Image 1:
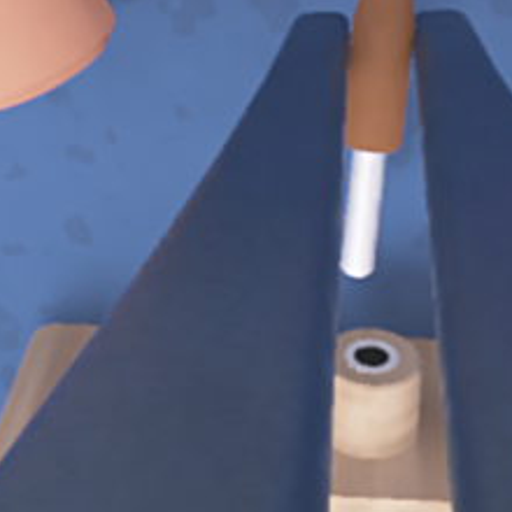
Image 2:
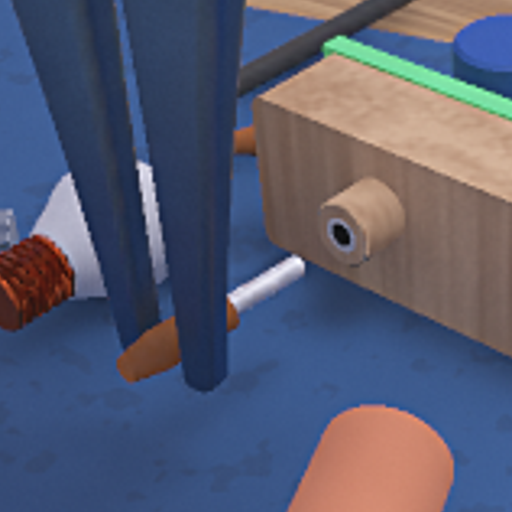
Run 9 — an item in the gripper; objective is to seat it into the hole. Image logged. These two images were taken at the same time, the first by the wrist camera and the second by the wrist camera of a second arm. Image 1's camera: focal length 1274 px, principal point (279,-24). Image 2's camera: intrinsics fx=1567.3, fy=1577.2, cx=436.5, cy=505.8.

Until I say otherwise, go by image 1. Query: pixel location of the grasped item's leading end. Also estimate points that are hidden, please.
(356,270)

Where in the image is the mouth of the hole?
(371,356)

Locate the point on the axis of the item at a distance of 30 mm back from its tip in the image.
(380,47)

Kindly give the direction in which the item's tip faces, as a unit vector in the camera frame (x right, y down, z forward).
[-0.07, 0.94, 0.32]

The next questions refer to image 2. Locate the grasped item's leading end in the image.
(299,264)

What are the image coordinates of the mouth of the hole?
(341,235)

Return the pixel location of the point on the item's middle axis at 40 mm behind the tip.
(125,370)

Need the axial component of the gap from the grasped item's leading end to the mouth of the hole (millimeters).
13.8 mm

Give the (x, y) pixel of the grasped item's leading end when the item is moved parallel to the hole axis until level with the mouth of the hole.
(350,230)

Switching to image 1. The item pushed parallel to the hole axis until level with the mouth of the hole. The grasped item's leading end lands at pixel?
(352,364)

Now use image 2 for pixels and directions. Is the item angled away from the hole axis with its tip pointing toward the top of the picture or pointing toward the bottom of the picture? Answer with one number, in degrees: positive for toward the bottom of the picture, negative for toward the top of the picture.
2

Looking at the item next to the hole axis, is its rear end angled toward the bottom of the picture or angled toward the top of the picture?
up

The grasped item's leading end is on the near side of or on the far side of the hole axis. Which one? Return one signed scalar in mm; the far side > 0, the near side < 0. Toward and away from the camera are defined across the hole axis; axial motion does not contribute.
-3.1

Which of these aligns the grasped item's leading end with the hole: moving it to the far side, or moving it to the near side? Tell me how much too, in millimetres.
far side, 3.1 mm

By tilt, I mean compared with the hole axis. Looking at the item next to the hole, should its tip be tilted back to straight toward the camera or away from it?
Its tip should be tilted back away from the camera.

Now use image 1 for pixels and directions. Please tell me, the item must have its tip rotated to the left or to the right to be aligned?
To the right.

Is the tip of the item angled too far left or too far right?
Too far left
